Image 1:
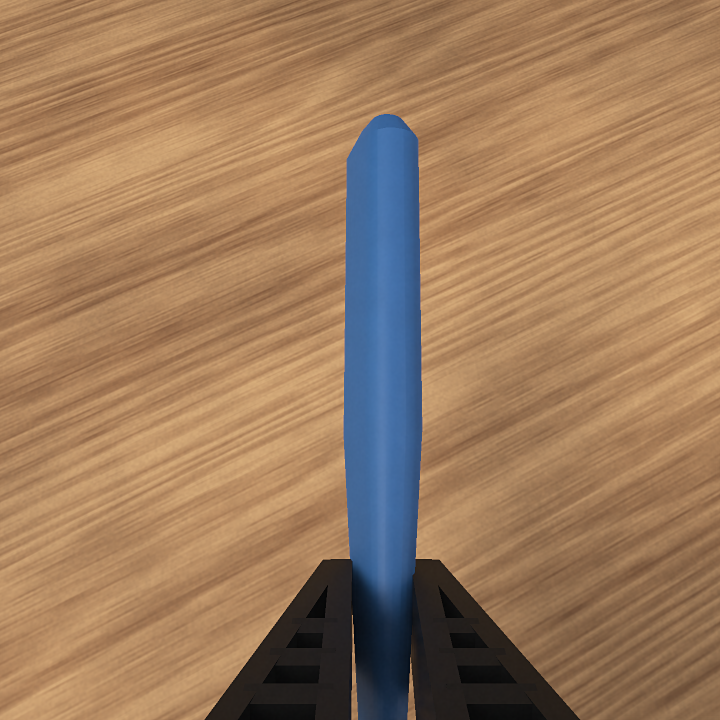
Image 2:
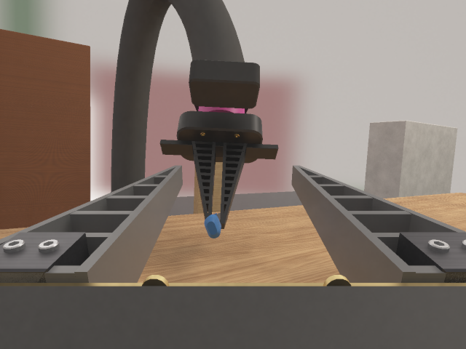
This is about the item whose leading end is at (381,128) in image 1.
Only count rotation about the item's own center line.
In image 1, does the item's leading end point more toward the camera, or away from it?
away
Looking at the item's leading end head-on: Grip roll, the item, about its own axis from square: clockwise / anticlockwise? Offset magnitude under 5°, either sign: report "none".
anticlockwise
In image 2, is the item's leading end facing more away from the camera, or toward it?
toward
